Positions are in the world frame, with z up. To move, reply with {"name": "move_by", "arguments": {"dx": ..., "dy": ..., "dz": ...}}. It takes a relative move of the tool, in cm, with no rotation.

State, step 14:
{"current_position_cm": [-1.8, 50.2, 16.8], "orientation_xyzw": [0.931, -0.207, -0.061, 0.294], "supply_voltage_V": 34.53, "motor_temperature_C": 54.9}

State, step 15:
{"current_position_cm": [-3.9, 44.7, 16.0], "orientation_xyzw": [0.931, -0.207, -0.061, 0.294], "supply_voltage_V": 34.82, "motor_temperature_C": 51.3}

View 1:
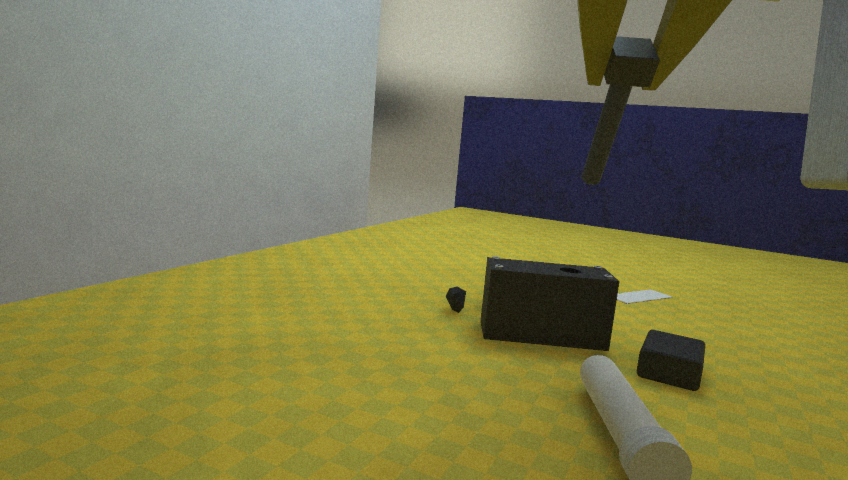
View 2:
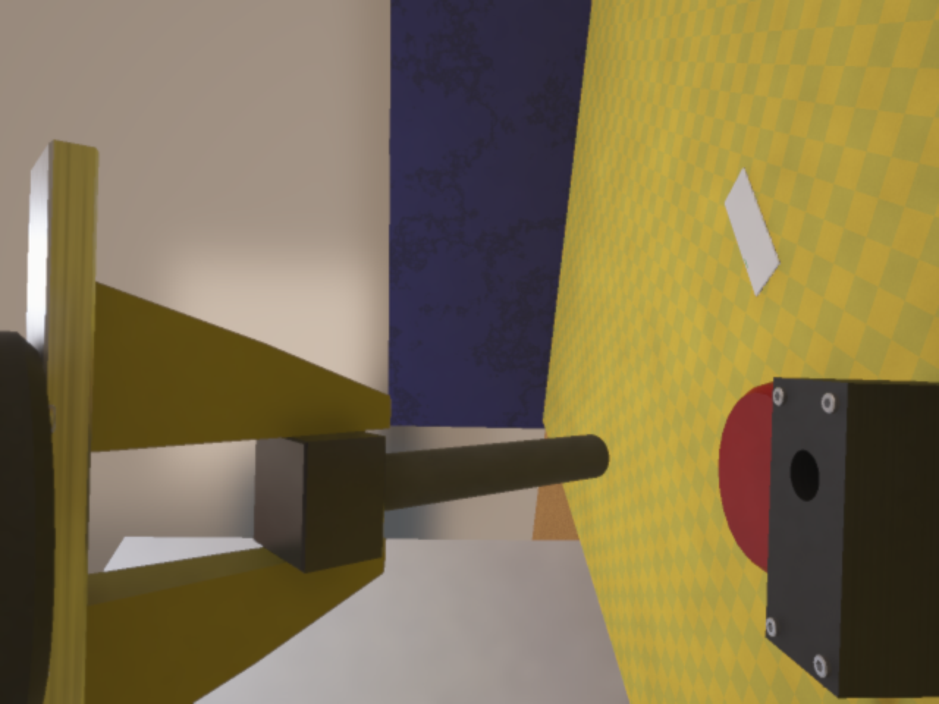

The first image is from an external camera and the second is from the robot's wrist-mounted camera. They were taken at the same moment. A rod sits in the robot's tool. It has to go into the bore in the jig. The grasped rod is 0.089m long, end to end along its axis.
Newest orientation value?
[0.931, -0.207, -0.061, 0.294]
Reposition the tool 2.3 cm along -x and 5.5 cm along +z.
{"name": "move_by", "arguments": {"dx": -2.3, "dy": 0.0, "dz": 5.5}}
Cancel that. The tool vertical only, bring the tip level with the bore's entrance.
{"name": "move_by", "arguments": {"dx": 0.0, "dy": 0.0, "dz": -5.9}}
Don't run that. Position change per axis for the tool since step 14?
[-2.1, -5.5, -0.8]
